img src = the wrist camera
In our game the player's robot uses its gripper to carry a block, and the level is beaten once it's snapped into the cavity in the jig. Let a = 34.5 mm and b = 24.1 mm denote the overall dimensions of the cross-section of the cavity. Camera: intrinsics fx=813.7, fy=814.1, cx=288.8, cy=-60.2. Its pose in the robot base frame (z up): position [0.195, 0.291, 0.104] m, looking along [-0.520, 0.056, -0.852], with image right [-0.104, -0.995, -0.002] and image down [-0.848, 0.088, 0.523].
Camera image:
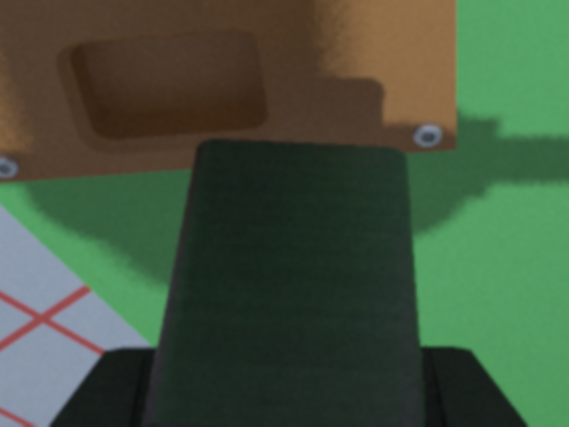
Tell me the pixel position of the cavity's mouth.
[170, 95]
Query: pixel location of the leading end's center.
[301, 186]
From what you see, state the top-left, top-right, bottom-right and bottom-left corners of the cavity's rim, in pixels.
[62, 51], [254, 36], [270, 135], [93, 148]
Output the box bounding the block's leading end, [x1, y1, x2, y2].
[198, 137, 405, 232]
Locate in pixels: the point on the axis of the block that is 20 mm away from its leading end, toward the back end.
[293, 302]
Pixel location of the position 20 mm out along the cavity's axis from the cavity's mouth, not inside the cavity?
[154, 179]
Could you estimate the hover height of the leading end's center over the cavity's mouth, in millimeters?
20.7 mm
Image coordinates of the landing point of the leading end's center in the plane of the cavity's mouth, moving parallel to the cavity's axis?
[299, 99]
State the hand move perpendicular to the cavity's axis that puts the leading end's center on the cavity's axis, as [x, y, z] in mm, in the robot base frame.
[3.5, 23.7, 0.0]
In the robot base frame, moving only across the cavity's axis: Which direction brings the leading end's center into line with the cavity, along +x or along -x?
+x
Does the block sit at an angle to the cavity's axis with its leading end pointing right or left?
right
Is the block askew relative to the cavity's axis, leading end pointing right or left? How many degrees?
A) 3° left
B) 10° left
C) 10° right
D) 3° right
D
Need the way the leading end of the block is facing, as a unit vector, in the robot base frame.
[0.07, -0.07, -1.00]
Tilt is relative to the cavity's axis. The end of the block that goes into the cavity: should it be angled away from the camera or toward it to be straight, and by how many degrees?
Away from the camera, 4°
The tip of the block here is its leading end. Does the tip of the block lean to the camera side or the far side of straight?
It leans to the camera side, by 4°.
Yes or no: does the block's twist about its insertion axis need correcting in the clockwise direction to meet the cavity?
No
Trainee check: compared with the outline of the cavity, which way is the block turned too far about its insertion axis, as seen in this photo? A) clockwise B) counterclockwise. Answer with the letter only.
A
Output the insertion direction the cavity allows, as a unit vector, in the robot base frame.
[0.00, 0.00, -1.00]
